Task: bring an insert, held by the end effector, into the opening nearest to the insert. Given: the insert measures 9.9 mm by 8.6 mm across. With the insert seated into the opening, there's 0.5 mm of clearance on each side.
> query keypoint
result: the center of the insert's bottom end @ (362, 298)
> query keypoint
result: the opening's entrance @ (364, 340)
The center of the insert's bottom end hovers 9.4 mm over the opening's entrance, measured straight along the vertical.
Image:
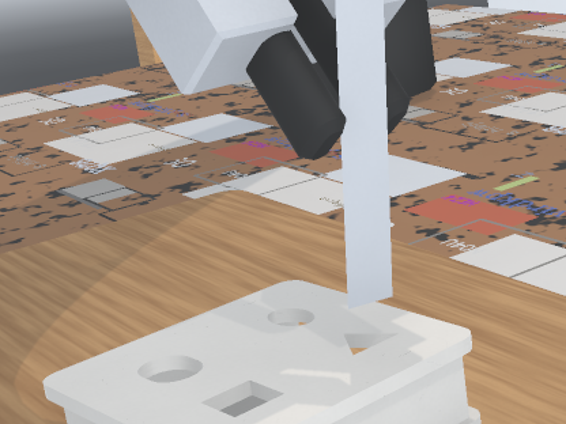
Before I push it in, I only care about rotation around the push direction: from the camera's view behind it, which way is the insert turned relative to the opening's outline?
Clockwise
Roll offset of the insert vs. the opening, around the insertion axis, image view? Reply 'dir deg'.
cw 10
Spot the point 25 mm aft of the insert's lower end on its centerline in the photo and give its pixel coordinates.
(358, 175)
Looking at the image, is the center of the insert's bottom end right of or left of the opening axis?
Right
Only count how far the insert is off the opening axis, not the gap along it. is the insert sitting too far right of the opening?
yes
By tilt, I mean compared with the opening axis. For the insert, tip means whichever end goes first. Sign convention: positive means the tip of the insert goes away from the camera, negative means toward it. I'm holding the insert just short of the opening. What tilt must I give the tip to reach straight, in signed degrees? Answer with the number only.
-3
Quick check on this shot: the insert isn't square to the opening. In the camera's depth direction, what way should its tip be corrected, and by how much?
Toward the camera, 3°
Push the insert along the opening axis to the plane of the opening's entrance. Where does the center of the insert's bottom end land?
(368, 342)
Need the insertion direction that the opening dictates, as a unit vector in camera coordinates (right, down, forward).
[0.09, 0.96, 0.27]
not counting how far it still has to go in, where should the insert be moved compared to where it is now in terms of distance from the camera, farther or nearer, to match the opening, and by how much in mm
farther, 1.1 mm
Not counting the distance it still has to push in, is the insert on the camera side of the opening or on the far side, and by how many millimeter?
On the camera side, 1.1 mm.
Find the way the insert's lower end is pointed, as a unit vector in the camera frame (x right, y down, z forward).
[-0.01, 0.95, 0.30]
